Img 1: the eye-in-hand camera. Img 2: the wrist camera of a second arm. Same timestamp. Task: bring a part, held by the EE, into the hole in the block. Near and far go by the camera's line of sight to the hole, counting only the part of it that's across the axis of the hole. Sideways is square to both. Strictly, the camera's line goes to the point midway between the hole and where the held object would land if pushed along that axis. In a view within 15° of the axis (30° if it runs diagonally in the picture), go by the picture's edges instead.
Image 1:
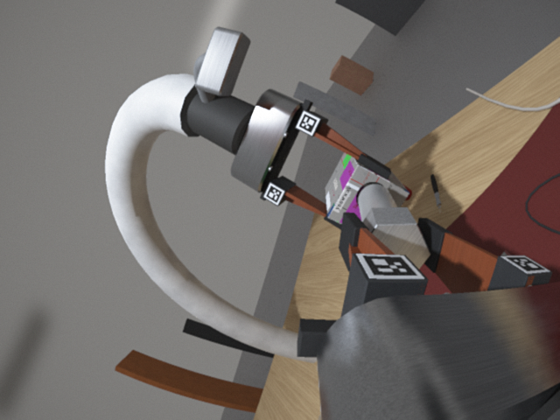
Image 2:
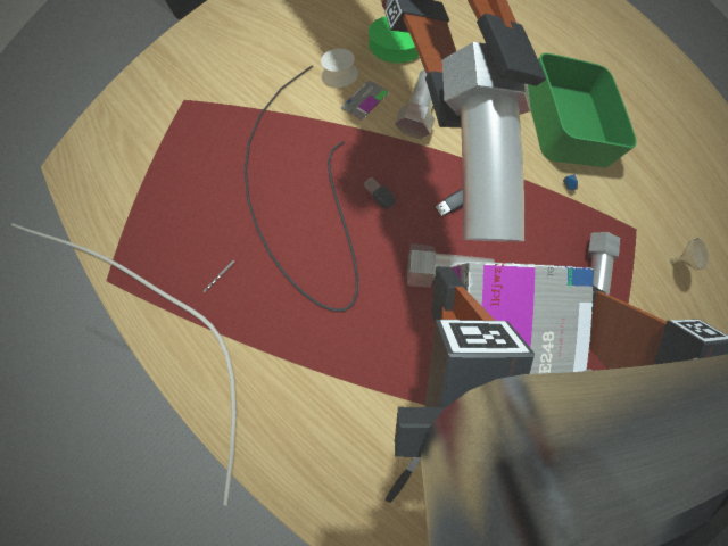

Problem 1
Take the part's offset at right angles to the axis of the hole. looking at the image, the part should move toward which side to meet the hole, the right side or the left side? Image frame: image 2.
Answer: the right side

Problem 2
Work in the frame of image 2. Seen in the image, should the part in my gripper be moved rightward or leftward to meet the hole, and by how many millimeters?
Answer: Rightward, 1.4 mm

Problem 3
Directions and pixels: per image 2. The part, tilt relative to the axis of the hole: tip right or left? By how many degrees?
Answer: 0.8 degrees left

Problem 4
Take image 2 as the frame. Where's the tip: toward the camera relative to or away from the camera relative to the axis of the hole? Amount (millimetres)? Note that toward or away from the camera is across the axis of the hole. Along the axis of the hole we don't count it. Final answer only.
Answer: 1.7 mm toward

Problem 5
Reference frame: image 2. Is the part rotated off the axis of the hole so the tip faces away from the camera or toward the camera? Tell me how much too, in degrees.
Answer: 5.2 degrees away

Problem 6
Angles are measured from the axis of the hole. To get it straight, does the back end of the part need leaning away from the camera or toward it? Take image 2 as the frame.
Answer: Away from the camera
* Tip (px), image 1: [374, 200]
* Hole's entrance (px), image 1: [372, 197]
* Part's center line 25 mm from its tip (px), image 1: [379, 212]
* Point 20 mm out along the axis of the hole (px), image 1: [377, 207]
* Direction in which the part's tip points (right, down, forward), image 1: [0.21, -0.38, 0.90]
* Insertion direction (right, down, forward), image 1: [0.14, -0.43, 0.89]
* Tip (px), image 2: [493, 240]
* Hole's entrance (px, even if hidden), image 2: [496, 266]
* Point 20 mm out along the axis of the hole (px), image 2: [496, 219]
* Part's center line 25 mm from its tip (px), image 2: [493, 181]
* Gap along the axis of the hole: 10.9 mm
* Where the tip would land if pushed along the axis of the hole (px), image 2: [492, 266]
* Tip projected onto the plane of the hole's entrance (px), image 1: [372, 194]
